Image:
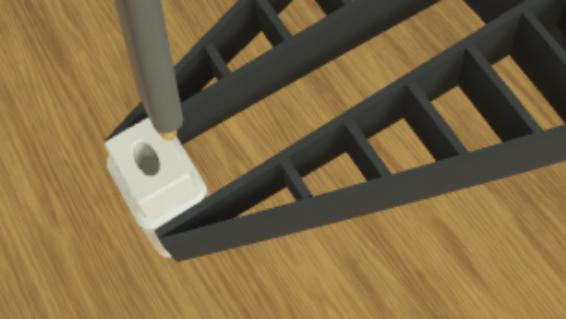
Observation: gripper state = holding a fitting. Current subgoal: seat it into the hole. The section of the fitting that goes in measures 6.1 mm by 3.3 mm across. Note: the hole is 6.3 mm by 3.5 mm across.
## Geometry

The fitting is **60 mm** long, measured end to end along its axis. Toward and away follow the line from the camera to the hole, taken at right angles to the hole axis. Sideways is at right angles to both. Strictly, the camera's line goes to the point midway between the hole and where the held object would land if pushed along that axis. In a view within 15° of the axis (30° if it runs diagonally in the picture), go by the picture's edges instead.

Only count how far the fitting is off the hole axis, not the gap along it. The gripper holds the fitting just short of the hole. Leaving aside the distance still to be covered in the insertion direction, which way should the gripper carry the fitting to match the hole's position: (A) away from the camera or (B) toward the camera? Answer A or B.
B
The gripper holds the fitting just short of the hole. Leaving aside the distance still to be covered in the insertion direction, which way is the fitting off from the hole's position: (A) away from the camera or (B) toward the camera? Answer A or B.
A
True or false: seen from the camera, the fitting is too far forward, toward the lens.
False
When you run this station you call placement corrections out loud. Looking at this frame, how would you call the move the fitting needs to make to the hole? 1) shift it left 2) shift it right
1
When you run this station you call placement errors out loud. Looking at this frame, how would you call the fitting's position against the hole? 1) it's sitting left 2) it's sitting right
2
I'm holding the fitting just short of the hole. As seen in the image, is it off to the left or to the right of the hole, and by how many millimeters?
To the right, 4.8 mm
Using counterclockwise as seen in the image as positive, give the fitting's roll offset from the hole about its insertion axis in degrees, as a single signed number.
-4.9
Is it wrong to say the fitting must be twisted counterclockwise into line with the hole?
No
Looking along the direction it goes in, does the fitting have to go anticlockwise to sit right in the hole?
Yes
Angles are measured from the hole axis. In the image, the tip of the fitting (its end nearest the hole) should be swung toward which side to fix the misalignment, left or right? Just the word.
right
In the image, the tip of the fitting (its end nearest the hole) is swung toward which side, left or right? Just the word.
left
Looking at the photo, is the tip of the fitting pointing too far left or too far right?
It's pointing too far left.
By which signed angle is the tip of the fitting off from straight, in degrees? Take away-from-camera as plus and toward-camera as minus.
-2.4°
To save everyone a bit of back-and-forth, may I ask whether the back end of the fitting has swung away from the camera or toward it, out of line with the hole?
Away
